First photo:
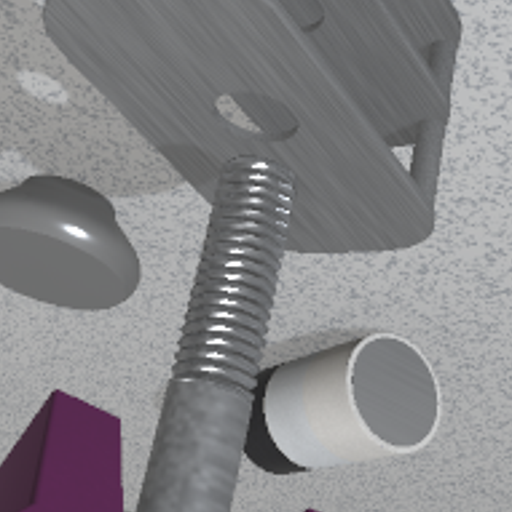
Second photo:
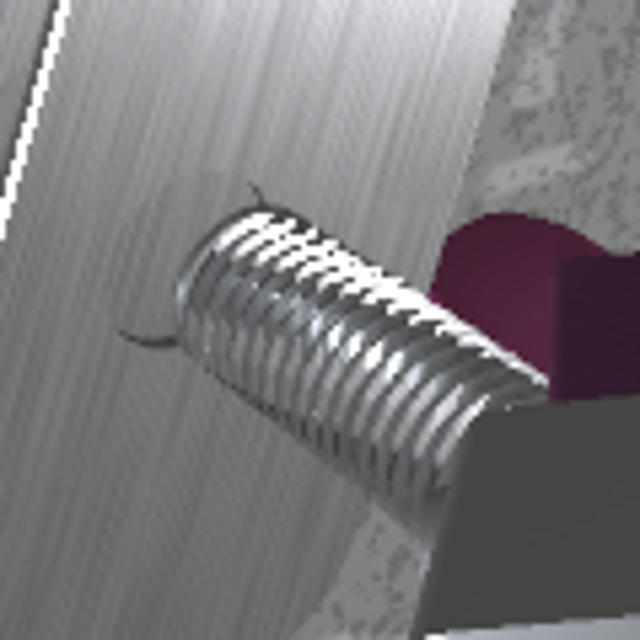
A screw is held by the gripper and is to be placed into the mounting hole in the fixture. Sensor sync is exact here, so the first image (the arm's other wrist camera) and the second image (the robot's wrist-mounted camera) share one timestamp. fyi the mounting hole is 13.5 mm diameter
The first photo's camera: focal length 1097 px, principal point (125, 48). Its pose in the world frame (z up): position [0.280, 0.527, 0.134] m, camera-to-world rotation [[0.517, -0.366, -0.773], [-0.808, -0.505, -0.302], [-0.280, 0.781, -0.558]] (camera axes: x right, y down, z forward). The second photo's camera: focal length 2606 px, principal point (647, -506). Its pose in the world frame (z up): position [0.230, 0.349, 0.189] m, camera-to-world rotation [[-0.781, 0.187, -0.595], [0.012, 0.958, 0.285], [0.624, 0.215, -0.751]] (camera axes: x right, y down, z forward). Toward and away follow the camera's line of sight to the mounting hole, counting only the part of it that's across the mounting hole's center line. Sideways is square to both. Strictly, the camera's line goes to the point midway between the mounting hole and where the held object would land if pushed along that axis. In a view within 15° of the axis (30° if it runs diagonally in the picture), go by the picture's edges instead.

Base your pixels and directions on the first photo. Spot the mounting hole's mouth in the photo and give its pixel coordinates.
(255, 117)
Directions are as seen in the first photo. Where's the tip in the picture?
(260, 174)
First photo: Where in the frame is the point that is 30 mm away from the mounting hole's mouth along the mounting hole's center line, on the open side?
(208, 292)
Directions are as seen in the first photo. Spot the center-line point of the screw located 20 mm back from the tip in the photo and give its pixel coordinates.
(231, 297)
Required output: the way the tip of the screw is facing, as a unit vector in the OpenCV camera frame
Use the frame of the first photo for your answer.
[0.26, -0.82, 0.52]
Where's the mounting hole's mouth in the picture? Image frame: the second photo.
(190, 260)
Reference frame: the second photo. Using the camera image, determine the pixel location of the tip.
(243, 284)
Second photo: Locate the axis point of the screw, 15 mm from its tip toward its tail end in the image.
(369, 375)
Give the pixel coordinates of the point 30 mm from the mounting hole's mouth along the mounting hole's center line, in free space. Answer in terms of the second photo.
(426, 469)
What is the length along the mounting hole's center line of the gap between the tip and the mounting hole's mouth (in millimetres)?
9.0
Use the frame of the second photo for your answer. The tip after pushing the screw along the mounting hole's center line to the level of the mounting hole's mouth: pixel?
(178, 227)
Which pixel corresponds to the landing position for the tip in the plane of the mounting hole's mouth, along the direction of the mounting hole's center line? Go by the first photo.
(272, 125)
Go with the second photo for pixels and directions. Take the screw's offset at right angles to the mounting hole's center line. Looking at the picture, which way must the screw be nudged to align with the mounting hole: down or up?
Down
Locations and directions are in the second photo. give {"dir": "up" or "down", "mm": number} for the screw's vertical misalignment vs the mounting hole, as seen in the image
{"dir": "up", "mm": 1.1}
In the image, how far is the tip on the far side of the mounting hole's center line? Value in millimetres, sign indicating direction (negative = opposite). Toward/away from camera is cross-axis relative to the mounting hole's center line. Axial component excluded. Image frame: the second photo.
-2.8
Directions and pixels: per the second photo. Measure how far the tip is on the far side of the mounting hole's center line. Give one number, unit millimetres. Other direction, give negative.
-2.8
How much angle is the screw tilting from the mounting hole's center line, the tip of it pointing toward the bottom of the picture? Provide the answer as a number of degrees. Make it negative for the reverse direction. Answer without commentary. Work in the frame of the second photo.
3
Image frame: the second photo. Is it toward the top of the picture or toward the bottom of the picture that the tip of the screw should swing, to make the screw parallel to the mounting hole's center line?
Up
